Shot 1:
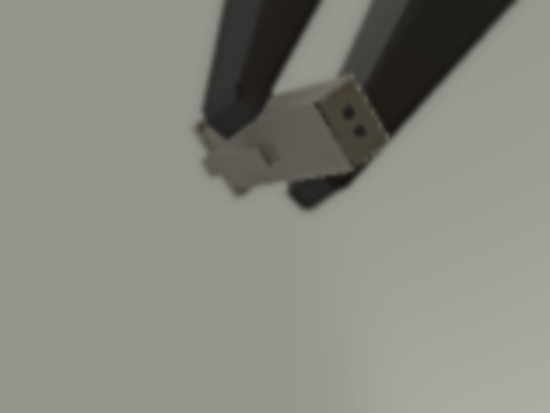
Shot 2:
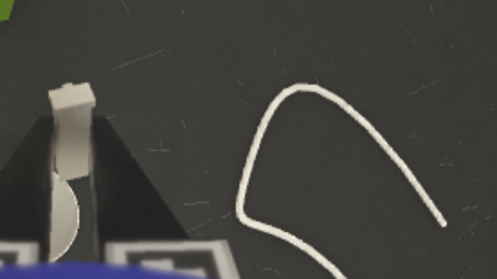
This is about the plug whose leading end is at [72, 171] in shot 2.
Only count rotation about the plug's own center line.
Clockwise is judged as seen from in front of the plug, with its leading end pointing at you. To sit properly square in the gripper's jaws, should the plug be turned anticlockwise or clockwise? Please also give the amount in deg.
16 degrees anticlockwise
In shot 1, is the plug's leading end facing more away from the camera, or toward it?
toward
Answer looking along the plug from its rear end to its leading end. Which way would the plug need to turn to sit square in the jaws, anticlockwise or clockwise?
clockwise
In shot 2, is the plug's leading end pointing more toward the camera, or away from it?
away
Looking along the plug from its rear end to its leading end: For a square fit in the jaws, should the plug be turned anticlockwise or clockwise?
clockwise
